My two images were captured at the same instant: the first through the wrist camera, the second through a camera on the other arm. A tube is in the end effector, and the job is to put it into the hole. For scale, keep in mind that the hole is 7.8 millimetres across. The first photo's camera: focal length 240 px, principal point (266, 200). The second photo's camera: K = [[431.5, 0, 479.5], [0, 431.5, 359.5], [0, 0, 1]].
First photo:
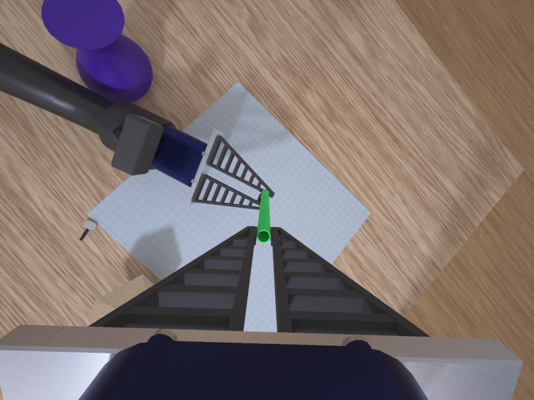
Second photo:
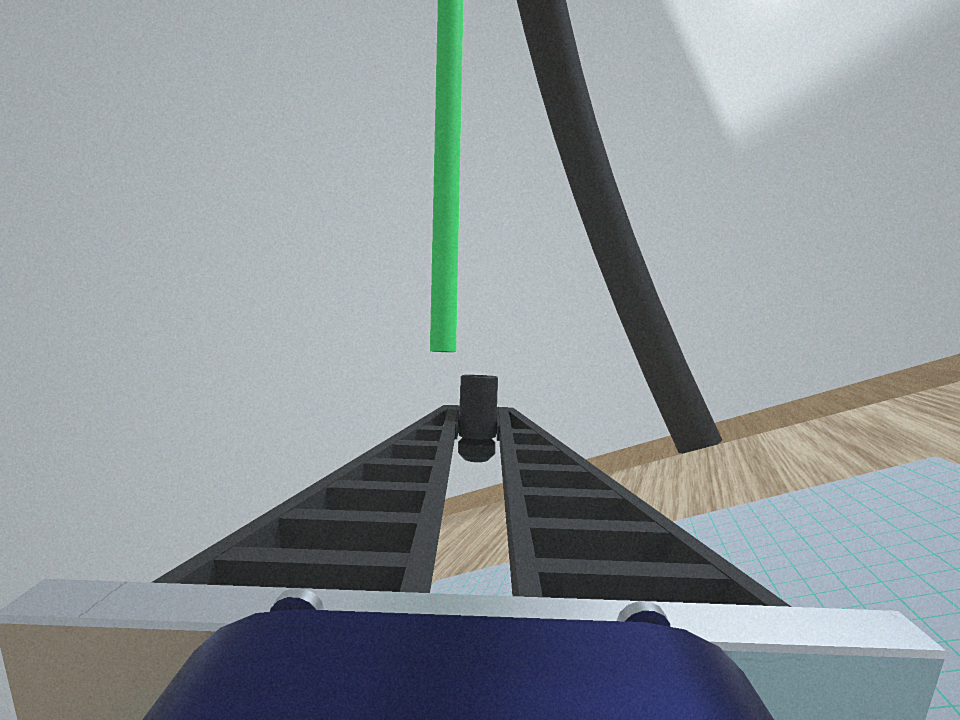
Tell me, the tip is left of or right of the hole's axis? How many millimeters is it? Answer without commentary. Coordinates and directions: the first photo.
right, 3.6 mm
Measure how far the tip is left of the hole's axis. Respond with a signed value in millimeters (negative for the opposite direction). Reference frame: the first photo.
-3.6
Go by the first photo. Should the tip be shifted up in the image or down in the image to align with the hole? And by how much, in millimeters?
down, 10.0 mm
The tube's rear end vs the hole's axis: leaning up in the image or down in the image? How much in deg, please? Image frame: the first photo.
0°
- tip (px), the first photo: (265, 192)
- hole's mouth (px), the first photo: (262, 200)
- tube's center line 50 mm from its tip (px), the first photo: (264, 203)
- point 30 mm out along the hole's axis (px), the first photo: (260, 207)
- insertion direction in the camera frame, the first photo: [0.05, -0.21, 0.98]
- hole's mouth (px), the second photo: (479, 375)
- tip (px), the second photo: (443, 351)
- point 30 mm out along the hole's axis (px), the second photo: (483, 270)
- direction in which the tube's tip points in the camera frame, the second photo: [-0.02, 1.00, -0.03]
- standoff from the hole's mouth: 6.5 mm
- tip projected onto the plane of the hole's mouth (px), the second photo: (442, 374)
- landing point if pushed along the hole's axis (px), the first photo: (265, 191)
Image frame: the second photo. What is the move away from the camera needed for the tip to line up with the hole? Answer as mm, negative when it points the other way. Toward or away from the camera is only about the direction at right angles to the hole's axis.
+0.4
